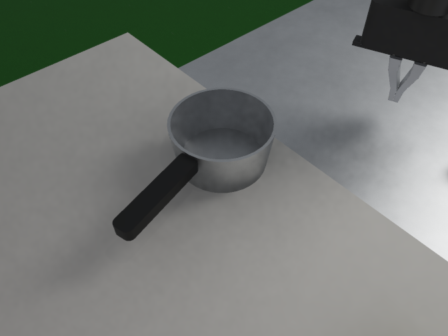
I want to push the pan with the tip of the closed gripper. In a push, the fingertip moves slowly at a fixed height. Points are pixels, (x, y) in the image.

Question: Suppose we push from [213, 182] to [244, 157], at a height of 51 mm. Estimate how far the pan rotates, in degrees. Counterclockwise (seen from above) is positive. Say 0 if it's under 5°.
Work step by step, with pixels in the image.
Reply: In the image, it goes mostly right.
The center of mass is at [218, 148]. Projected to the push's height, it's at [218, 130].
The push's line passes below the center of mass.
Pushing right, below the center of mass, turns it counterclockwise.
Answer: 23
